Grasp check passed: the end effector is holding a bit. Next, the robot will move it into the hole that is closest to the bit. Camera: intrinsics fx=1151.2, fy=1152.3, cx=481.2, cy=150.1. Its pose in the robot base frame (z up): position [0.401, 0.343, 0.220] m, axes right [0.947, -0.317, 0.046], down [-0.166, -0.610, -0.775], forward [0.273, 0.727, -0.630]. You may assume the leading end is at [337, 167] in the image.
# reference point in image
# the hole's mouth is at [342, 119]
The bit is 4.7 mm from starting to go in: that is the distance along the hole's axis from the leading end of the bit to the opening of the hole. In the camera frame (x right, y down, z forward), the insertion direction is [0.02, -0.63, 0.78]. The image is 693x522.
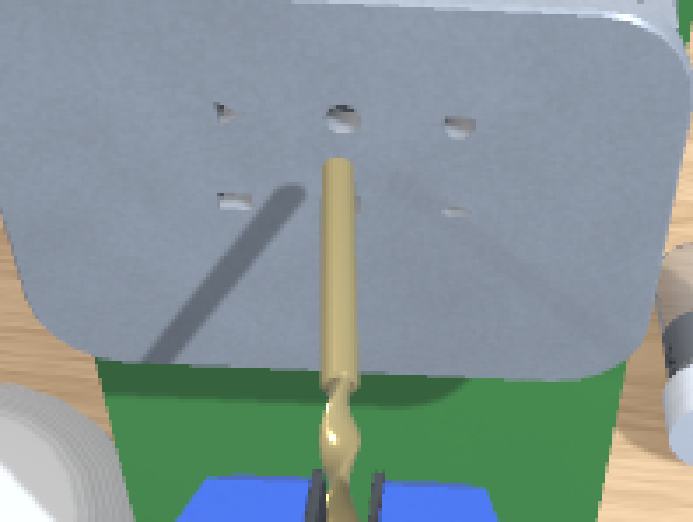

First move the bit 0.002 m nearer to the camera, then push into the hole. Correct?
Not yet. Tilt the bit's back end 7 deg to the left, pivoting on its leading end. Then make that move, and guide it straight in.
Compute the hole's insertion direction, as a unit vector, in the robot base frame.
[0.33, 0.94, 0.00]
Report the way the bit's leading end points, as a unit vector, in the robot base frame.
[0.22, 0.97, 0.03]
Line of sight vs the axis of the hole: 38 deg
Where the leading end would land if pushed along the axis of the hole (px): [343, 135]
